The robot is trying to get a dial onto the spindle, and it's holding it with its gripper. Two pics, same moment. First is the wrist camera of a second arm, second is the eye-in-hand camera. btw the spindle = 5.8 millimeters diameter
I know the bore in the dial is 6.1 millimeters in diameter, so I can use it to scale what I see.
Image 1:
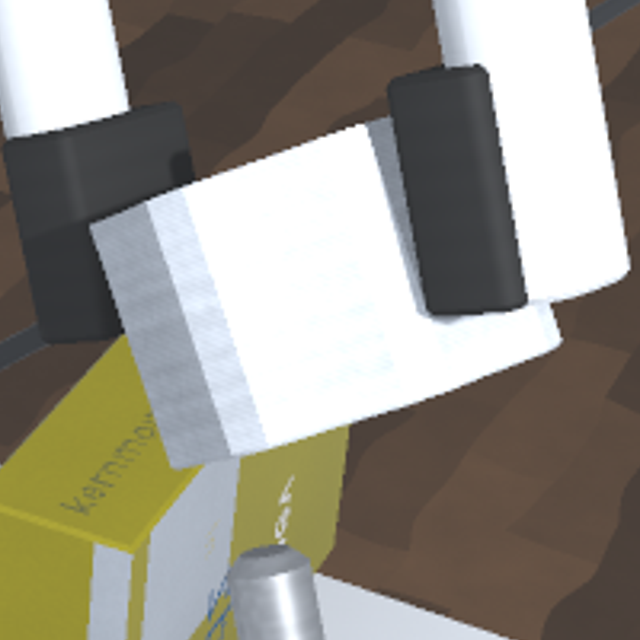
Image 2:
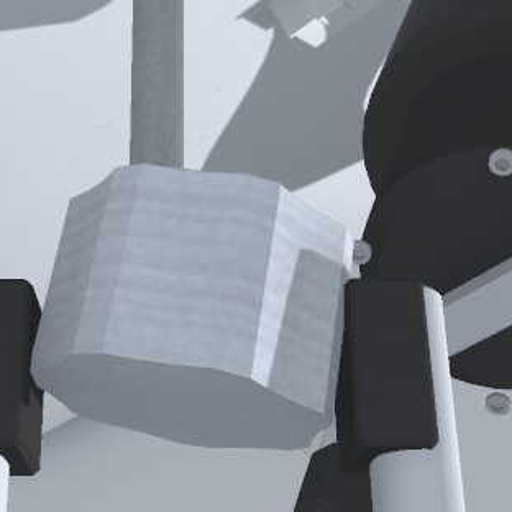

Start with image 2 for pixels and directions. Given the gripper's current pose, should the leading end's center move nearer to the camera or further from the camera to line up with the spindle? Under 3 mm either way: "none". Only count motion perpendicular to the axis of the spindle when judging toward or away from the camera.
Further

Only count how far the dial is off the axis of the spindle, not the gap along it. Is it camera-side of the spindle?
Yes.

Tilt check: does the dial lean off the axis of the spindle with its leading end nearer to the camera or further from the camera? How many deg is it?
0°

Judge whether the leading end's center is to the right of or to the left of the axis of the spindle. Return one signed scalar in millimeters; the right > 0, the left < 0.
5

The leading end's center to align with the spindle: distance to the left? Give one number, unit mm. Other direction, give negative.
5

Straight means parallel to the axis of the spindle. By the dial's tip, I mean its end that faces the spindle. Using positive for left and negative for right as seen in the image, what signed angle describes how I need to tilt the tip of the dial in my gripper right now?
10°
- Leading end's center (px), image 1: [365, 405]
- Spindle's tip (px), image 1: [264, 551]
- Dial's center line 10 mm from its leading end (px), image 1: [318, 264]
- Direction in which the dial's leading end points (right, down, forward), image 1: [0.32, 0.95, 0.04]
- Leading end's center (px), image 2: [210, 231]
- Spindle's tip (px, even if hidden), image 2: [156, 185]
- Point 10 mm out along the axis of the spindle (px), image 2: [155, 274]
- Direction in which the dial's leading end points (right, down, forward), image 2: [0.18, -0.89, 0.41]
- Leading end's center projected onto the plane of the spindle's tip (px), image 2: [209, 154]
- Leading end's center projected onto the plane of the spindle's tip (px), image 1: [388, 524]

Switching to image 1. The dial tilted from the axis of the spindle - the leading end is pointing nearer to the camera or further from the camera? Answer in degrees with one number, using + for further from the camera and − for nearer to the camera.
-7
